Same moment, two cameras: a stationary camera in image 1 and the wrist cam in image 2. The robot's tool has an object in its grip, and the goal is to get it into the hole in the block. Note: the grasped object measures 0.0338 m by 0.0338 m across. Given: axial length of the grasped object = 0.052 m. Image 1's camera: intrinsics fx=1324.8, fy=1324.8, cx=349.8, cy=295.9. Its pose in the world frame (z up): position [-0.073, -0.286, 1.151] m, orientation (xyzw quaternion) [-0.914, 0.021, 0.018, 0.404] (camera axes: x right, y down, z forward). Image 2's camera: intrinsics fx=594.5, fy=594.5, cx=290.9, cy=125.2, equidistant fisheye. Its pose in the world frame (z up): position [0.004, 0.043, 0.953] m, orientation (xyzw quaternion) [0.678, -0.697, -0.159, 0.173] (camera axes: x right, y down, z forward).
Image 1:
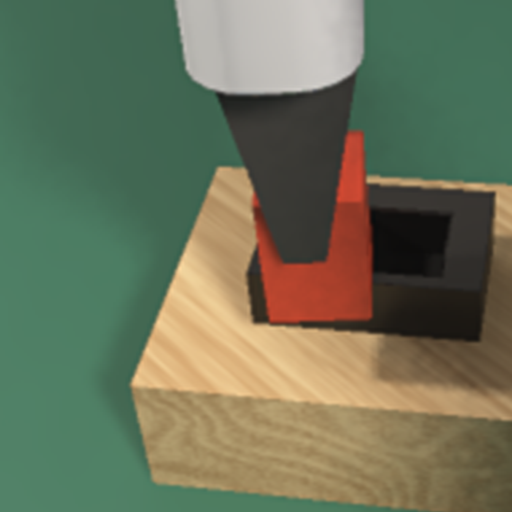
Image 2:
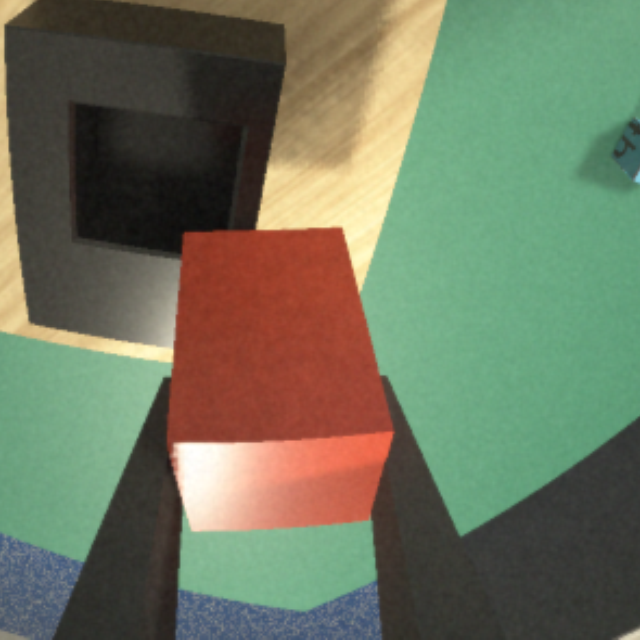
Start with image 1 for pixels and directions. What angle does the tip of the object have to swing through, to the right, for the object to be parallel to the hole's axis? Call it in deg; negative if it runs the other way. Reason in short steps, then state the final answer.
Tip at [321, 284]
10 mm back along its center line: [319, 263]
If it were straight, that would be at [319, 261]
The difference has a component of 0.5 px to the left
At about 3.0 px/mm, that's 0.5 / 3.0 = 0.2 mm
Its rear end leans asin(0.2 / 10) = 1° that way, so its tip points to the right
=> -1

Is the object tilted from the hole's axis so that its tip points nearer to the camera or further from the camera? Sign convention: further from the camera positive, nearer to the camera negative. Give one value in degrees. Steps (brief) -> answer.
If it were straight, the object would be seen about 48° from end-on
It's seen about 45° from end-on
Its rear end leans 48 - 45 = 3° nearer to the camera, so its tip points further from the camera
=> +3

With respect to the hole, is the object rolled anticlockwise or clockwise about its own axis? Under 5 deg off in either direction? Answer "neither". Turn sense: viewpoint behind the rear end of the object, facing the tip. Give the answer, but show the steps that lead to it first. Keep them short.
Across its tip, its midline runs from [272, 286] to [371, 282]
Matched to the hole, that would run from [273, 280] to [371, 287]
So it's rolled about 9° anticlockwise
=> Anticlockwise

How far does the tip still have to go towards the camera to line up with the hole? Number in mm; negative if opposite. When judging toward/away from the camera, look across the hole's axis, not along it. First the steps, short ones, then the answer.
Image 1: tip at [321, 284], hole at [397, 240]
Image 2: tip at [264, 287], hole at [151, 189]
Let g be the gap along the axis, d the offset away from image 1's camera, and s the offset to the right in image 1
s ≈ -26.9 mm
In image 1 it looks -13.8 mm out along the axis: 0.77 g + 0.64 d + 0.02 s = -13.8
In image 2 it looks 31.0 mm across the axis (right is positive): -0.92 d - 0.4 s = 31.0
Solving: g = 1.1 mm, d = -22.0 mm
=> -22.0
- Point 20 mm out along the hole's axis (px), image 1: [395, 195]
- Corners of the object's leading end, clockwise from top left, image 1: [274, 251], [371, 247], [371, 318], [269, 322]
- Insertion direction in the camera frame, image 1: [0.05, 0.74, 0.67]
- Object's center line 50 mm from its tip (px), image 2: [280, 482]
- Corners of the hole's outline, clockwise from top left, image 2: [73, 104], [243, 129], [223, 262], [75, 240]
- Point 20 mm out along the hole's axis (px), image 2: [133, 249]
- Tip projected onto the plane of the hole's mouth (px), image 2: [264, 283]
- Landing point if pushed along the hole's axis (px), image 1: [322, 287]
